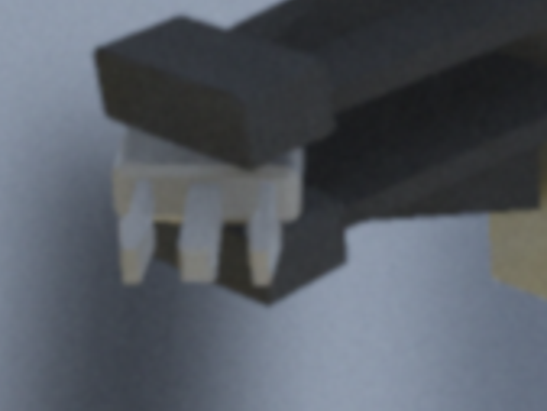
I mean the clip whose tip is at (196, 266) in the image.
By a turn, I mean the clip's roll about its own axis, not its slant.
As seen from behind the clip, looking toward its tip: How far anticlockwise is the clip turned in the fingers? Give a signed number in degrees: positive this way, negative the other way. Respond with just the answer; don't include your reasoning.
5
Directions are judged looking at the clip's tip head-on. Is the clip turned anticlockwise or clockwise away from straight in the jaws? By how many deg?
Clockwise, 5°
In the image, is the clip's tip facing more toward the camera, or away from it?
Toward
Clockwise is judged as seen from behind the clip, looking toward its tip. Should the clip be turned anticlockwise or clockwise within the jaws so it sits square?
Clockwise
